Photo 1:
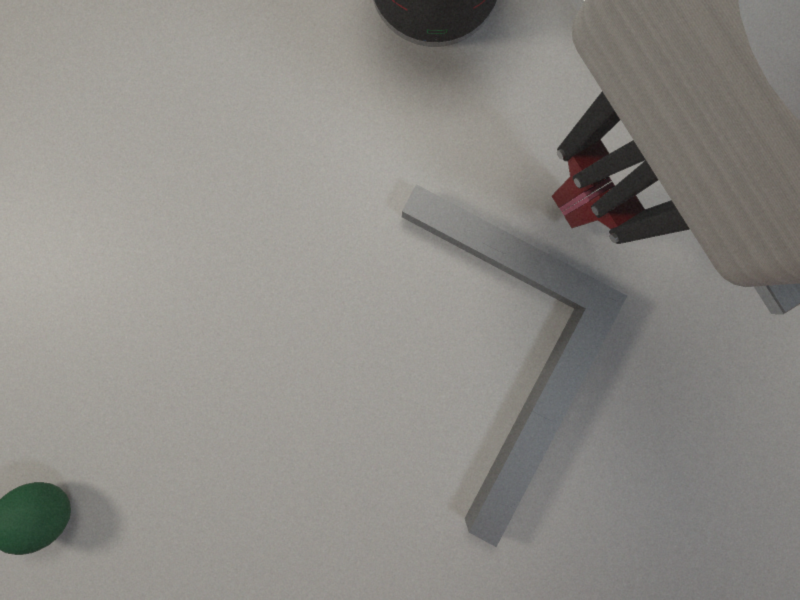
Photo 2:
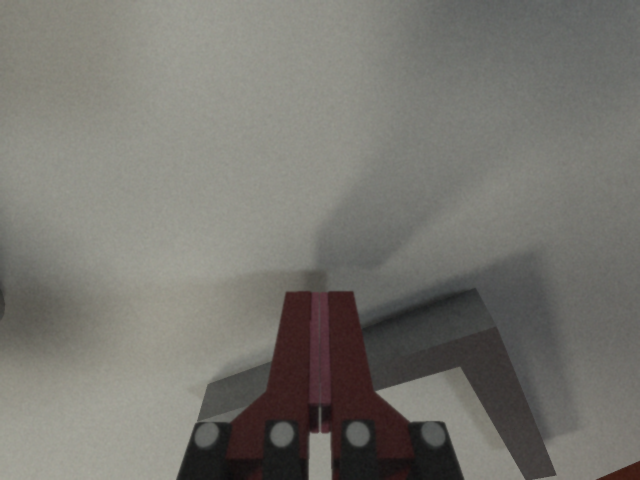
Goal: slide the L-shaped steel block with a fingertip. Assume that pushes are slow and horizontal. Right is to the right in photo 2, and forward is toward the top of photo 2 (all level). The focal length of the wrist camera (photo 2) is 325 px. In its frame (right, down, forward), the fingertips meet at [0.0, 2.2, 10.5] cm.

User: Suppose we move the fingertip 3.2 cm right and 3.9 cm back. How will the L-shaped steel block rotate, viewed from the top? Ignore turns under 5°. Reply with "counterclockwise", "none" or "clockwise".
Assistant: none
